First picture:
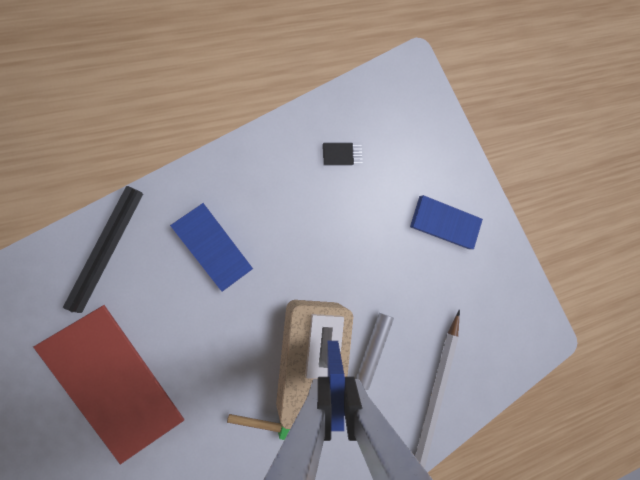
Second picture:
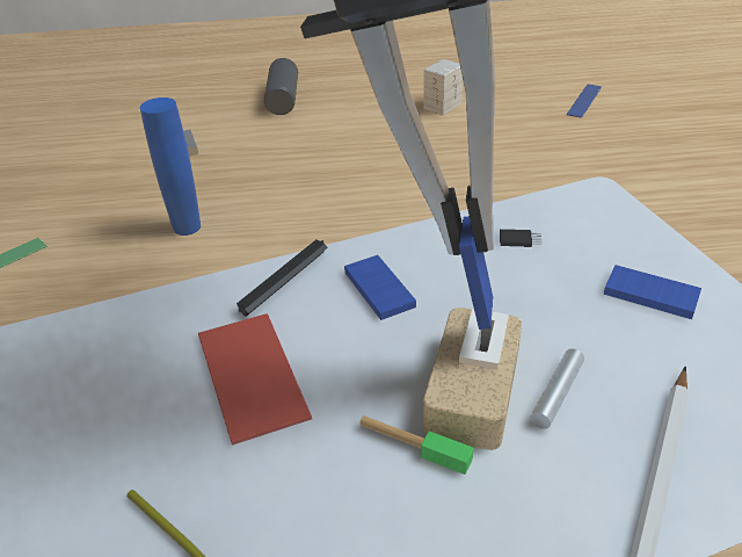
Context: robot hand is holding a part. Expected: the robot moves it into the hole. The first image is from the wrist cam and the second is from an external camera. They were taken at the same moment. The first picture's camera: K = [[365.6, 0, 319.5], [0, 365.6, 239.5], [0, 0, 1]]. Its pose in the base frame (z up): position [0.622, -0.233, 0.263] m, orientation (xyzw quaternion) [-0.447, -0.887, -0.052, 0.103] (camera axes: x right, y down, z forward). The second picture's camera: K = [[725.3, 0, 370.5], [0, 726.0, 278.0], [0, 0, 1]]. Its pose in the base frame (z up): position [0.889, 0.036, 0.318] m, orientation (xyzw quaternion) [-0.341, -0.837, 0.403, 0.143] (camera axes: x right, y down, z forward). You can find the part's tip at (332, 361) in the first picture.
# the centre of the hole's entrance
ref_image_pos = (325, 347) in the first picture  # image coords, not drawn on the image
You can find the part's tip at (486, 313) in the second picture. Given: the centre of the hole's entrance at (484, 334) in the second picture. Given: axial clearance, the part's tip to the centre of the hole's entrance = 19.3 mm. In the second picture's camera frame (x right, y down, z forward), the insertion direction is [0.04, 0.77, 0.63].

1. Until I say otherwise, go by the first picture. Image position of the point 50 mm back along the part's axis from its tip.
(336, 397)
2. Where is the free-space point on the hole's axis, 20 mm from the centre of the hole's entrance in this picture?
(333, 357)
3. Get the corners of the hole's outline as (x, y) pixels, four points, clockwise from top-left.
(322, 327), (332, 327), (328, 367), (318, 367)
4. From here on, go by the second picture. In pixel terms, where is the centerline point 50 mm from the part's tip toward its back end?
(469, 239)
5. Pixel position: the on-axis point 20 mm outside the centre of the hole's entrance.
(487, 308)
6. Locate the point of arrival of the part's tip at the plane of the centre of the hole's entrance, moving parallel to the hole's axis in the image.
(483, 338)
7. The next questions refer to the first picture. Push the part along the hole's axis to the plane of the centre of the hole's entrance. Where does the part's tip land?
(325, 352)
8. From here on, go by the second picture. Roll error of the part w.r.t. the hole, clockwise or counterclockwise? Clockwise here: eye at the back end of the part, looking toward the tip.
counterclockwise
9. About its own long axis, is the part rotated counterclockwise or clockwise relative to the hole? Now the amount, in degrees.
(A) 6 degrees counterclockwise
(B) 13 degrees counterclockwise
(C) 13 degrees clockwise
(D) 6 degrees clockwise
A
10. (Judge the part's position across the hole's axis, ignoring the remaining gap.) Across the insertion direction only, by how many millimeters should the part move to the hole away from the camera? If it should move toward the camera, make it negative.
+3.1 mm
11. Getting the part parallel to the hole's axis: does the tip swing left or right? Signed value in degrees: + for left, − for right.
13
